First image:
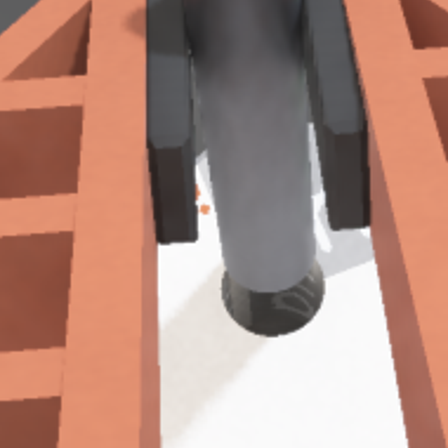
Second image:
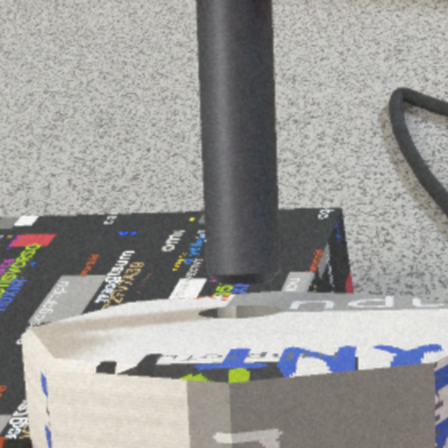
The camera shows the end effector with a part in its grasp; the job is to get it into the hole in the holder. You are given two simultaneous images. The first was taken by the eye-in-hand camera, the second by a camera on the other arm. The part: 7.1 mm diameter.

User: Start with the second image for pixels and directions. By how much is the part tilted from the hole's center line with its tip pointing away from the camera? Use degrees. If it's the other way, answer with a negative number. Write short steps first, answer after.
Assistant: If it were straight, the part would be seen about 83° from end-on
It's seen about 86° from end-on
Its tail end leans 86 - 83 = 3° away from the camera, so its tip points towards the camera
=> -3
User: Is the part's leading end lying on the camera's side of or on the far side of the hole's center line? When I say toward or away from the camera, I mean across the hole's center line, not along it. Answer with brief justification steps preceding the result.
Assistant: The second image: tip at [244, 282], hole at [240, 311]
The first image: tip at [269, 255], hole at [273, 287]
Let g be the gap along the axis, d the offset away from the second image's camera, and s the offset to the right in the second image
s ≈ 0.5 mm
In the second image it looks 2.8 mm out along the axis: 0.99 g + 0.15 d = 2.8
In the first image it looks 2.4 mm out along the axis: 0.38 g + 0.84 d + 0.39 s = 2.4
Solving: g = 2.6 mm, d = 1.4 mm
=> far side
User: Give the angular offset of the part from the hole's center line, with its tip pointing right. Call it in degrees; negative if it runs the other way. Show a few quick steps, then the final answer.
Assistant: Tip at [244, 282]
20 mm back along its center line: [236, 67]
If it were straight, that would be at [234, 66]
The difference has a component of 2.1 px right
At about 10.8 px/mm, that's 2.1 / 10.8 = 0.2 mm
Its tail end leans asin(0.2 / 20) = 1° that way, so its tip points left
=> -1
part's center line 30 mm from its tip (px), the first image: [246, 40]
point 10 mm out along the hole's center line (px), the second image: [235, 206]
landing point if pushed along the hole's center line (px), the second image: [245, 309]
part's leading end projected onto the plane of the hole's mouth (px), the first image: [270, 269]
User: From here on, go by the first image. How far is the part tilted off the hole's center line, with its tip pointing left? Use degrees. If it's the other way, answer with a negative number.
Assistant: -1
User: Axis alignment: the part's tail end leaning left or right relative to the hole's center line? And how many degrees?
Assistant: left, 1°
